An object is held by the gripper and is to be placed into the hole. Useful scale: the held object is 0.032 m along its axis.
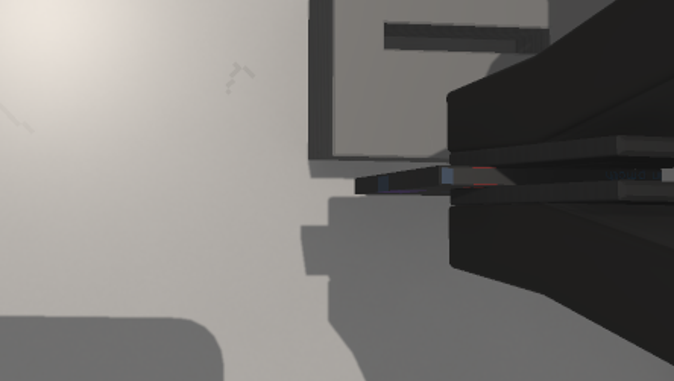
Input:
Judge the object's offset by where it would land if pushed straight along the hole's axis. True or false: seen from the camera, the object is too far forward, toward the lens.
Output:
True
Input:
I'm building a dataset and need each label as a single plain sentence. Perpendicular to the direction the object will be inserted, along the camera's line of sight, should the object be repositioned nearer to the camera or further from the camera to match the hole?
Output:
It should be repositioned further from the camera.
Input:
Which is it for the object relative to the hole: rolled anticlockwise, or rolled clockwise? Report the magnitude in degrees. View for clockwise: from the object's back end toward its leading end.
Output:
0°
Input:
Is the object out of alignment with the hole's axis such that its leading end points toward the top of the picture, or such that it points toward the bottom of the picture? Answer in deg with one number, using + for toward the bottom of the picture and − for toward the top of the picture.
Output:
1
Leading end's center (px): (443, 187)
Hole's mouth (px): (468, 38)
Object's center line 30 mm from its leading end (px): (543, 178)
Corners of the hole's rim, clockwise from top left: (384, 22), (550, 28), (551, 54), (384, 48)
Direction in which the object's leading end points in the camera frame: [-0.10, 0.10, 0.99]
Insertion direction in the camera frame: [-0.11, 0.08, 0.99]
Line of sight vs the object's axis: 20°
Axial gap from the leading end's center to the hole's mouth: 18.7 mm
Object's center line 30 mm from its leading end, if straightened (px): (545, 183)
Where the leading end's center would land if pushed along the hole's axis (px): (398, 189)
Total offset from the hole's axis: 25.3 mm
